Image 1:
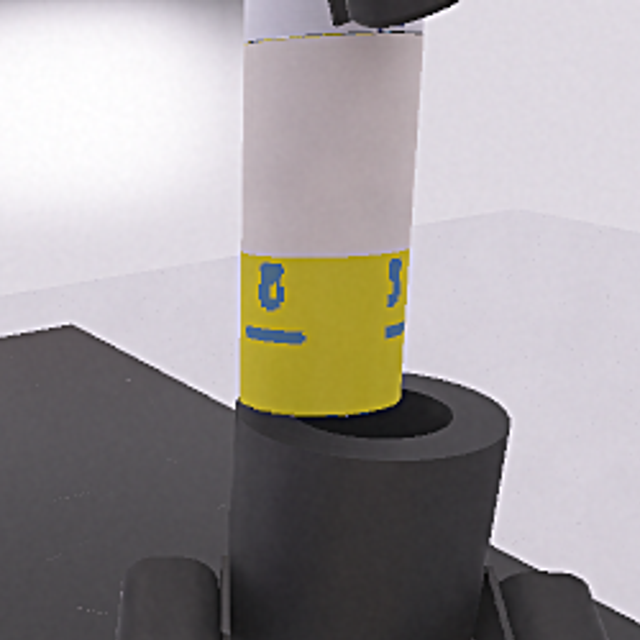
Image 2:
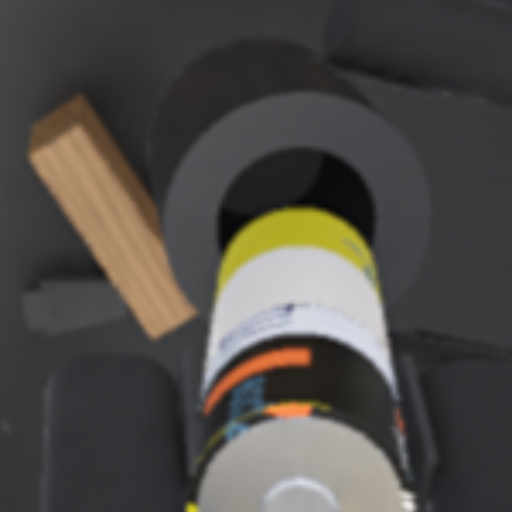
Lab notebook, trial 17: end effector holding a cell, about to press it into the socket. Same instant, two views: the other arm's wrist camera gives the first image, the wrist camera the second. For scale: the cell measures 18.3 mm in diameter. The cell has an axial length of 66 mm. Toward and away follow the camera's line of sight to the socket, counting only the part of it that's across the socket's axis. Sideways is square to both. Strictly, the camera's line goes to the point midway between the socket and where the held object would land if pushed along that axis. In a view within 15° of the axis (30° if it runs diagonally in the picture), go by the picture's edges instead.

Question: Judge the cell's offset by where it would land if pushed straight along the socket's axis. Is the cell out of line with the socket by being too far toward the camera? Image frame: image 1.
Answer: Yes
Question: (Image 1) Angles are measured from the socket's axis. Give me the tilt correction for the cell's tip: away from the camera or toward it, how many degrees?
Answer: Away from the camera, 6°
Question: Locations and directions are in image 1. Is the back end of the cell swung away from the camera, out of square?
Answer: Yes
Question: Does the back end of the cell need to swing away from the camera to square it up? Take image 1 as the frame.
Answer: No
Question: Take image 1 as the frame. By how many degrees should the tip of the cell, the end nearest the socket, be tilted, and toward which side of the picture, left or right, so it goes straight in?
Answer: 3° to the left
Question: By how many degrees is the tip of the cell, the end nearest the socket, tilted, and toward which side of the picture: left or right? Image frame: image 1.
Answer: 3° to the right
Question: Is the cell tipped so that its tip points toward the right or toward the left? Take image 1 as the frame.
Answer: Its tip points toward the right.
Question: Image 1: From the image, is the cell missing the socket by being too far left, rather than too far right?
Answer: Yes
